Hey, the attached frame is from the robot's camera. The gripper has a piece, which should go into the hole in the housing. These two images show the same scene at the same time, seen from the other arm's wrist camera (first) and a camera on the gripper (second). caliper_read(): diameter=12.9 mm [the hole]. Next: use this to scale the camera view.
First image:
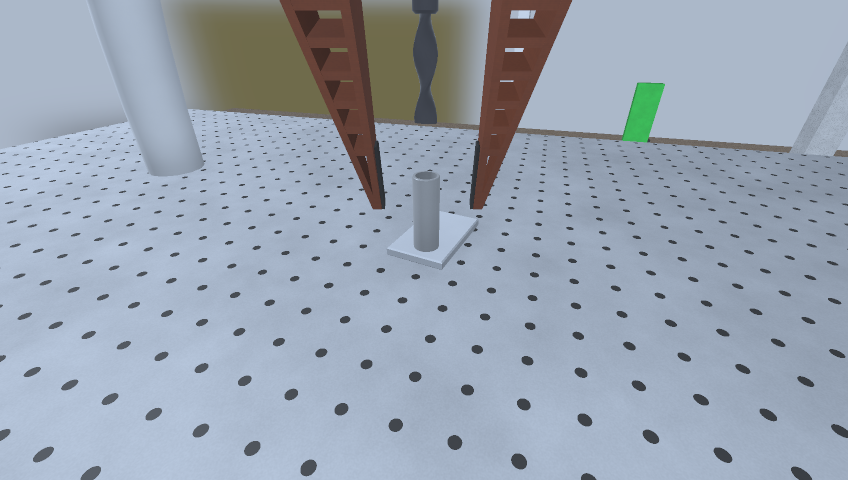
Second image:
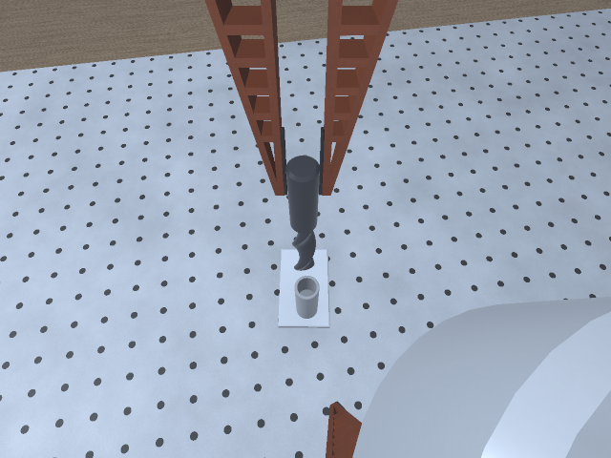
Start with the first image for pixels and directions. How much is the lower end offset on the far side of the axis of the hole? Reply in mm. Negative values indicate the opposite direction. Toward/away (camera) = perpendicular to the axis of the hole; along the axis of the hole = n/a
3.1
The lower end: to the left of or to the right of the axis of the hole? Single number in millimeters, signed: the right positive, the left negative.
-0.2
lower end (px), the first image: [425, 122]
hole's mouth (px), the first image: [426, 175]
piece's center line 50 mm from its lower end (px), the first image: [425, 15]
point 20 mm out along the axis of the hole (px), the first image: [426, 141]
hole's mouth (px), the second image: [306, 287]
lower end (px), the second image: [304, 265]
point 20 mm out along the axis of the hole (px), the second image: [306, 275]
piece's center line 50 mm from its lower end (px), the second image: [303, 223]
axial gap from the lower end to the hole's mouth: 29.2 mm
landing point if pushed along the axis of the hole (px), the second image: [304, 283]
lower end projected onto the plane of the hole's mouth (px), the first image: [425, 173]
